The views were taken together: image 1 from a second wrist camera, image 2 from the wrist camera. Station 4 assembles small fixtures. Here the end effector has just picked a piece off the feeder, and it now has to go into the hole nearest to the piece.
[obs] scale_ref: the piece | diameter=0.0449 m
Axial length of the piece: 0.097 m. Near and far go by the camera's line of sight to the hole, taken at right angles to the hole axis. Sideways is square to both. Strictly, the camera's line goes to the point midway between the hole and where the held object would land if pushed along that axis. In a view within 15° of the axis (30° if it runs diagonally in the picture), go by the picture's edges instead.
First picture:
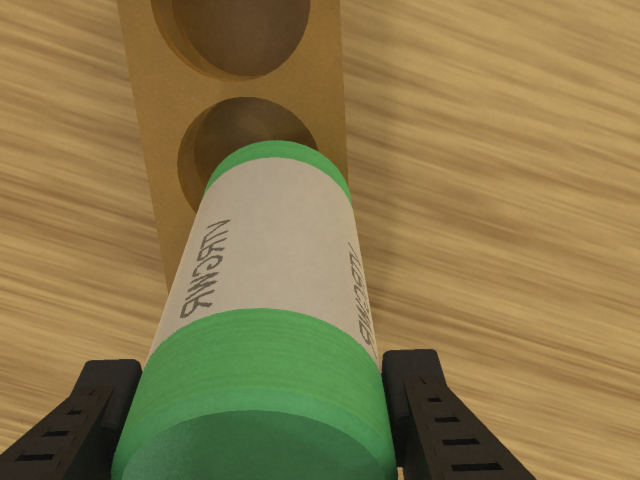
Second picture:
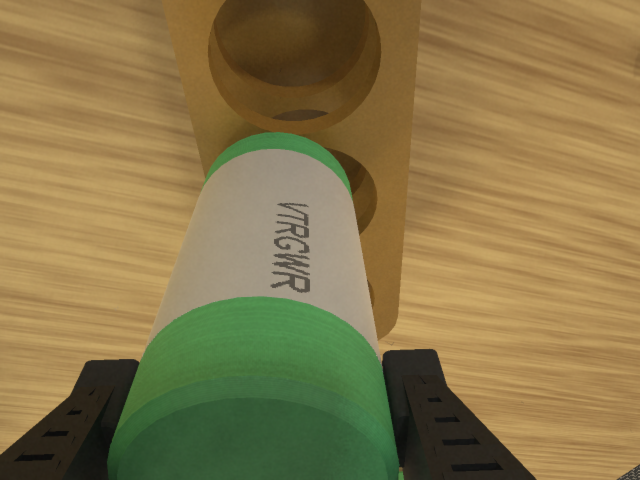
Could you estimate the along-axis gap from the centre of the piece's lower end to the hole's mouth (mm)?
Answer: 8.1
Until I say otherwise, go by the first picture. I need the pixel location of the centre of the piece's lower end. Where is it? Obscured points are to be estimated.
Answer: (278,207)
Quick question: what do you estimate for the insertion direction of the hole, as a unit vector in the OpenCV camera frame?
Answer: [0.02, -0.34, 0.94]
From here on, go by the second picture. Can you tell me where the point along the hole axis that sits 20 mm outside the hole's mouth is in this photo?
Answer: (312,247)
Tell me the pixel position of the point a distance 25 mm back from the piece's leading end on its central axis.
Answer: (274,243)
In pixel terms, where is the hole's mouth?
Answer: (308,205)
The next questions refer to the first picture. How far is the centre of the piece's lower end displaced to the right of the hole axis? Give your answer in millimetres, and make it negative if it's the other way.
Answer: 12.8
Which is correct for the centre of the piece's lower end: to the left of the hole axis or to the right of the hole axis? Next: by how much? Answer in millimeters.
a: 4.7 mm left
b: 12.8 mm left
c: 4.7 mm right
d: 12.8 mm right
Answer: d
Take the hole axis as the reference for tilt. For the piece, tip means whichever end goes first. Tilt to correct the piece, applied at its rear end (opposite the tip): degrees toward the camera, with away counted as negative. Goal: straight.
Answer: 9°
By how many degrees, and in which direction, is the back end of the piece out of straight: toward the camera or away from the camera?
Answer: 9°, away from the camera
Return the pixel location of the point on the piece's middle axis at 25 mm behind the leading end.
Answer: (275,250)
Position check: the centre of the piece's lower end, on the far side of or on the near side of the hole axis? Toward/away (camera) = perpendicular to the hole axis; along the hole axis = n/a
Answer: Far side
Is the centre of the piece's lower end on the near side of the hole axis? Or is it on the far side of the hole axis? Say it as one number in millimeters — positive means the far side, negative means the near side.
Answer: 4.1
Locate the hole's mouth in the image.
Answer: (249,171)
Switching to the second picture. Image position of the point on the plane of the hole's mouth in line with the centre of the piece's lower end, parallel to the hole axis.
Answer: (277,184)
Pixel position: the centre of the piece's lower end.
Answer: (278,200)
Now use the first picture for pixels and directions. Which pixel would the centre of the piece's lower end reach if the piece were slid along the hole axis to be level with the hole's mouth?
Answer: (280,199)
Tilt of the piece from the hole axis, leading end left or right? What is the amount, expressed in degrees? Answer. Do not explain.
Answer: 8° left
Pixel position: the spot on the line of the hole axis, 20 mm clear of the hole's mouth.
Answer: (239,187)
